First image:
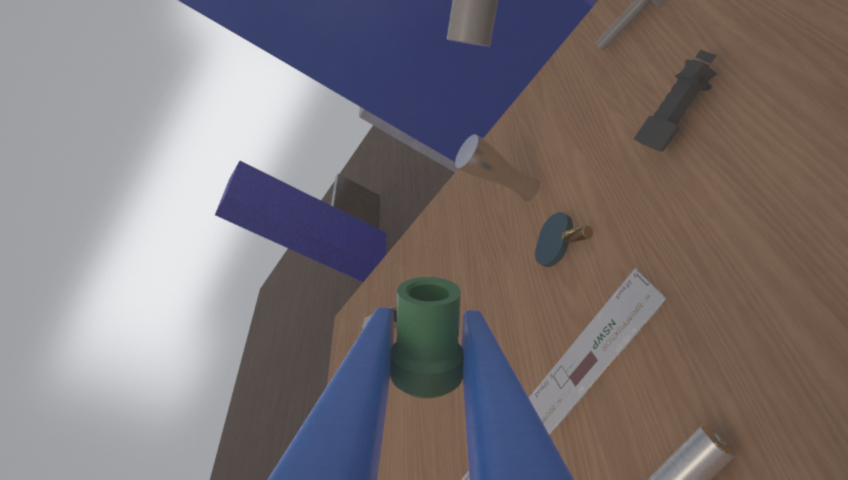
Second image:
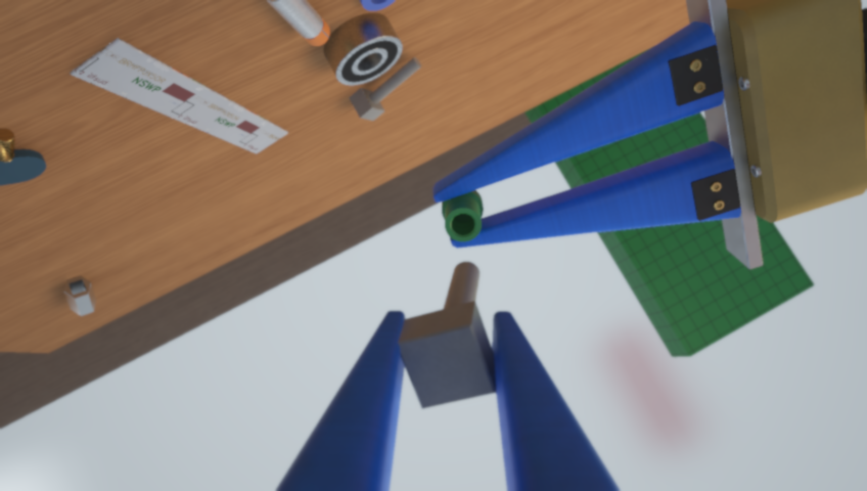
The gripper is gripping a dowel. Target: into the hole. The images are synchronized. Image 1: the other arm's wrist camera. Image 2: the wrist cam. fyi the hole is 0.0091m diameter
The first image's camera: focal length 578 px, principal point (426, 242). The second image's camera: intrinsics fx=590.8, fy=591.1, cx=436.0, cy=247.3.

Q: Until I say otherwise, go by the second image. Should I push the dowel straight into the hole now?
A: No. Swing the dowel's back end 6 deg to the right and 6 deg further from the camera, pivoting on its tip. Move the dowel 0.0063 m further from the camera. Then guide it straight in.

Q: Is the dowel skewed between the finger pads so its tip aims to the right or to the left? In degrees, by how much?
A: right, 6 deg
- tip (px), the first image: (468, 42)
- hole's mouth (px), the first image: (429, 290)
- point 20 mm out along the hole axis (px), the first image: (431, 205)
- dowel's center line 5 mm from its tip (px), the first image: (473, 14)
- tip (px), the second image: (466, 273)
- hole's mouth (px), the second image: (463, 225)
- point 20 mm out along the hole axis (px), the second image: (464, 247)
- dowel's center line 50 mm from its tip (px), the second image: (448, 358)
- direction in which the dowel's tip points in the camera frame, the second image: [0.13, -0.33, 0.93]
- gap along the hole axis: 0.0525 m
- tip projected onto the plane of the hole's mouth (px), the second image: (463, 209)
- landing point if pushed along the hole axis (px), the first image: (456, 295)
